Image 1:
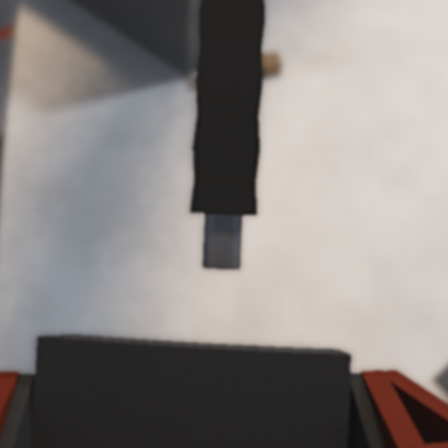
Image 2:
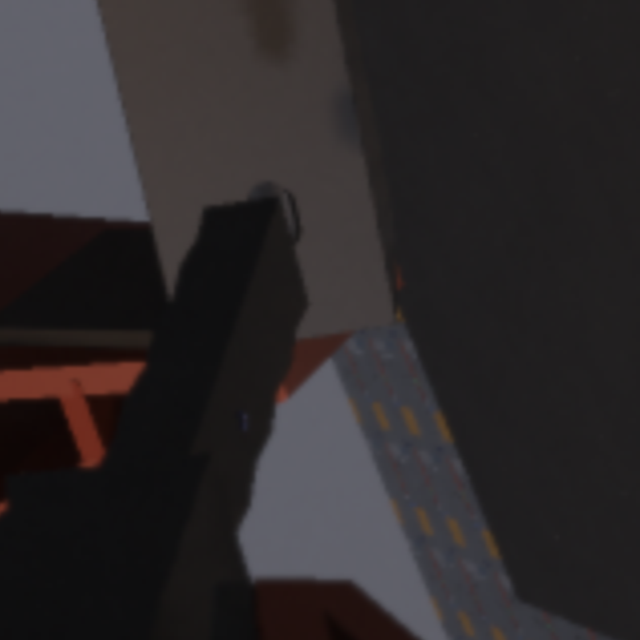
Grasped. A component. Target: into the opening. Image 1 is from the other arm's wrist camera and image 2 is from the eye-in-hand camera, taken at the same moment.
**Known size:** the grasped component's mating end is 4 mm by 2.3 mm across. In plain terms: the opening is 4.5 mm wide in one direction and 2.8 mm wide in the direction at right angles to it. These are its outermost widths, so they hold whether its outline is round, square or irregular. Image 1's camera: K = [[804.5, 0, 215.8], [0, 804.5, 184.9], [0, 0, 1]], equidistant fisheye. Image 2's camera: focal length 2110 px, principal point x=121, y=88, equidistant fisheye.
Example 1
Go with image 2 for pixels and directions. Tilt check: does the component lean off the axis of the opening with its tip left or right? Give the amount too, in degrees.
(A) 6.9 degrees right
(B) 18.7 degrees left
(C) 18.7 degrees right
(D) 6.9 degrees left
A
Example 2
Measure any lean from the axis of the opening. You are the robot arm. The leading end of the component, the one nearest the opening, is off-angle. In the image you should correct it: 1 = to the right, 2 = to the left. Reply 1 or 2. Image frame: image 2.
2
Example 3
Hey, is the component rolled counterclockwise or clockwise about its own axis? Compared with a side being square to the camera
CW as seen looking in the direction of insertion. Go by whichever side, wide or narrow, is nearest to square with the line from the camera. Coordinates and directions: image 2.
counterclockwise
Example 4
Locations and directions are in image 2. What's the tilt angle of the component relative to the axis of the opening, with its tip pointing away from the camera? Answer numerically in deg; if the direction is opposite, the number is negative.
-1.9
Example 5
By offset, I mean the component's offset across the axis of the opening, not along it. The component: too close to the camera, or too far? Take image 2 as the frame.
Too close
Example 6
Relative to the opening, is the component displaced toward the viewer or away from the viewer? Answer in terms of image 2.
Toward the viewer
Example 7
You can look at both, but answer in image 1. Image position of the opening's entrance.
x=257, y=346
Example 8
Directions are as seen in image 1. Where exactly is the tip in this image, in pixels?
x=221, y=269
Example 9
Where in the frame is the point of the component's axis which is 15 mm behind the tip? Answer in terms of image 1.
x=228, y=119
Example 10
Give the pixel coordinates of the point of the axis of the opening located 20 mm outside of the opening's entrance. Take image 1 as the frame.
x=266, y=146
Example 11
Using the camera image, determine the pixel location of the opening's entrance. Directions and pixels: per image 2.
x=275, y=218
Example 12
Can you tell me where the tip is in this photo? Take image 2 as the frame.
x=272, y=211
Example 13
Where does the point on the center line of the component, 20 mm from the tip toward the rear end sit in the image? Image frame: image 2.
x=208, y=394
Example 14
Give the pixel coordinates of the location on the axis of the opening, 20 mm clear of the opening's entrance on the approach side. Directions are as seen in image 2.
x=263, y=383
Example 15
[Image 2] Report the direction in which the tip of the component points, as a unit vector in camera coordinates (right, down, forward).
[0.22, -0.39, 0.89]
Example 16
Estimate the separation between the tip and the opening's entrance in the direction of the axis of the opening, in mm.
7.5 mm
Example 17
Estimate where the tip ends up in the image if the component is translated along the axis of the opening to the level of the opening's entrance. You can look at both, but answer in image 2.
x=276, y=158
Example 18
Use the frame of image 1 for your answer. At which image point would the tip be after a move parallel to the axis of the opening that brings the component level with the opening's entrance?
x=217, y=344
